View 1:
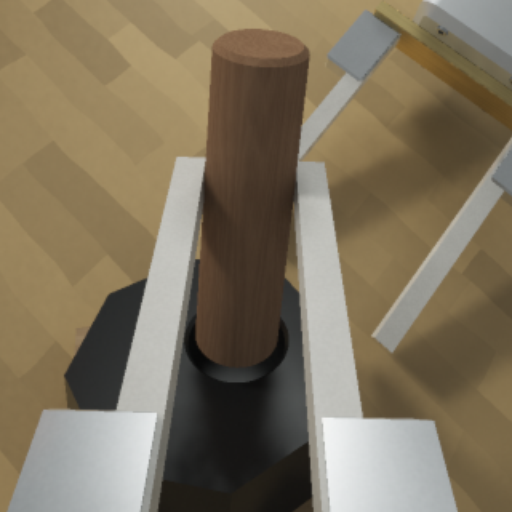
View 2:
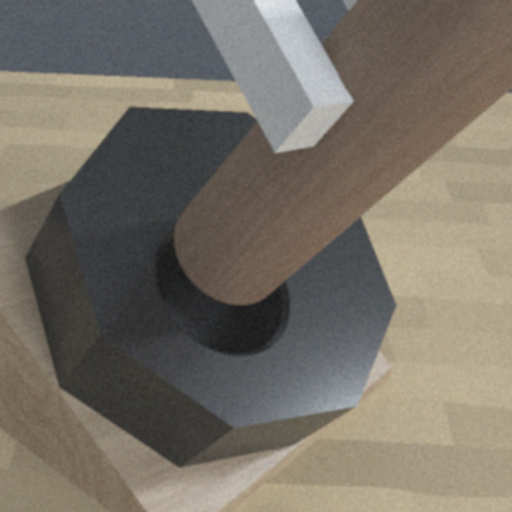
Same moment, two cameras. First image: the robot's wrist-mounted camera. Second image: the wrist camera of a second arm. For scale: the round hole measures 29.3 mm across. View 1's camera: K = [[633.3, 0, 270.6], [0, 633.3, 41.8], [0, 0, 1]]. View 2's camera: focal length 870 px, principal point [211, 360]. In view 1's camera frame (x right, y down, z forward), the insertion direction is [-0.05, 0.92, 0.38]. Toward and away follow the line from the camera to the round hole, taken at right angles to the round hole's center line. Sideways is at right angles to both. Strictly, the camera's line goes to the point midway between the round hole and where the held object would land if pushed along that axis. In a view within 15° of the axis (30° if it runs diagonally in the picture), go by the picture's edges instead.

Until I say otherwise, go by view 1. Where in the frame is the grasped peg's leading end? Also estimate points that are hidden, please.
[236, 338]

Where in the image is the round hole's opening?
[236, 337]

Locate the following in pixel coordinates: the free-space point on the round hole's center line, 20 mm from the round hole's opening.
[238, 286]

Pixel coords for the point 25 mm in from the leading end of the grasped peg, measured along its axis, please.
[242, 268]

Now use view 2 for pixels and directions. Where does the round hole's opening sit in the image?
[224, 286]

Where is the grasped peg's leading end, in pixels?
[225, 253]

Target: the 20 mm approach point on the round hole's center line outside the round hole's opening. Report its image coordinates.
[272, 236]

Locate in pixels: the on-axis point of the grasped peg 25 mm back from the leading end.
[287, 191]

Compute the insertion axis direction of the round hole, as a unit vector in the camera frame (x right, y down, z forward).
[-0.44, 0.40, 0.80]

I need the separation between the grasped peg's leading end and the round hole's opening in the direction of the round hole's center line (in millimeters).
5.1

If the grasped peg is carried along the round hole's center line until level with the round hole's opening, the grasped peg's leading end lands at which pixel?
[214, 266]

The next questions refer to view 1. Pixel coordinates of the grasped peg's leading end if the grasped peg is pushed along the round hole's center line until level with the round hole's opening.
[236, 350]

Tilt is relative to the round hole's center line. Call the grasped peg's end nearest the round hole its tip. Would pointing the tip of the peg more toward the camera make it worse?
Yes

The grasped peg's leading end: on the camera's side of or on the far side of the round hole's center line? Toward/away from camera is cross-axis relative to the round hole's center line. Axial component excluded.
camera's side

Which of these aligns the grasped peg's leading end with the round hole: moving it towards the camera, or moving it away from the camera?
away

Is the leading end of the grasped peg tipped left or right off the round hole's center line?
left

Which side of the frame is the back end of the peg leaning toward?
Right

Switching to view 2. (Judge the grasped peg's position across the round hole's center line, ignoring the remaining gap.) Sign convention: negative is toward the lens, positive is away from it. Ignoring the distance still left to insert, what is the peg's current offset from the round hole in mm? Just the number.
2.1

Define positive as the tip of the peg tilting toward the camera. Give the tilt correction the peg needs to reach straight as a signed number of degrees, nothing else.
3

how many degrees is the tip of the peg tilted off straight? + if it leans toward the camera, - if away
-3°
